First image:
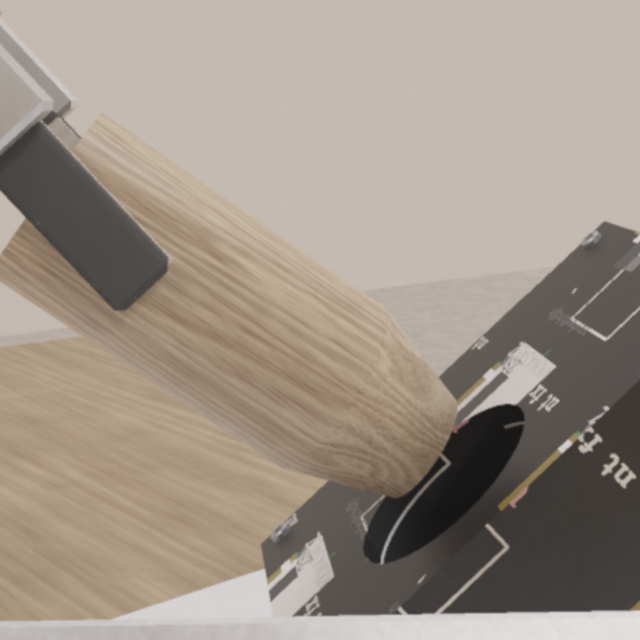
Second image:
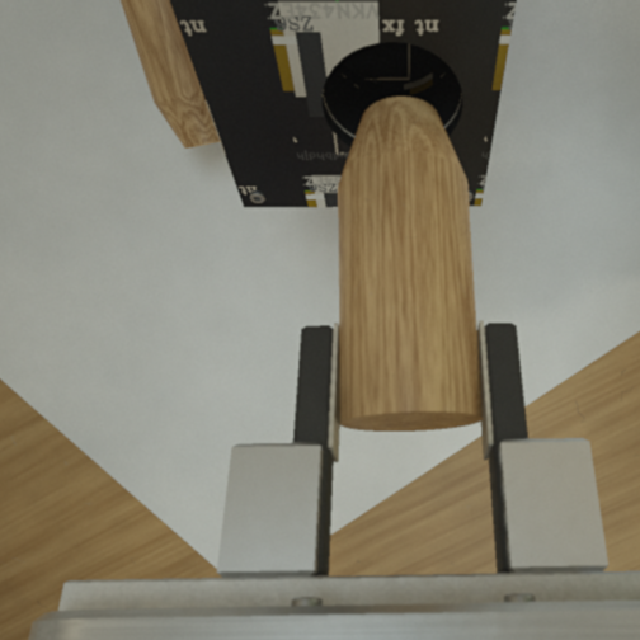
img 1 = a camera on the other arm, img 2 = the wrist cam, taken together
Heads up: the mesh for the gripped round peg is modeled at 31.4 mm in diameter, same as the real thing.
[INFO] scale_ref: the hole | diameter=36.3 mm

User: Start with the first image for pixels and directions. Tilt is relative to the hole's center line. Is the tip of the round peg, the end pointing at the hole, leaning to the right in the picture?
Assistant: Yes

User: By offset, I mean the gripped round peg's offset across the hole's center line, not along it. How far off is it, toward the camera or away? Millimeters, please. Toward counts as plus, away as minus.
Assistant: +2 mm

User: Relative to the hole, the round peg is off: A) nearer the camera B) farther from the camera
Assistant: A

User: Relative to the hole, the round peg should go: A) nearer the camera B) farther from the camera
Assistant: B

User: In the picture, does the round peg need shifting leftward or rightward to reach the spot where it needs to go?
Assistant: It needs shifting leftward.

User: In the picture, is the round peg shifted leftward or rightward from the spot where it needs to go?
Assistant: It's shifted rightward.

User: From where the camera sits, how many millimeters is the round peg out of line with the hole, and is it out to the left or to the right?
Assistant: 1 mm, to the right
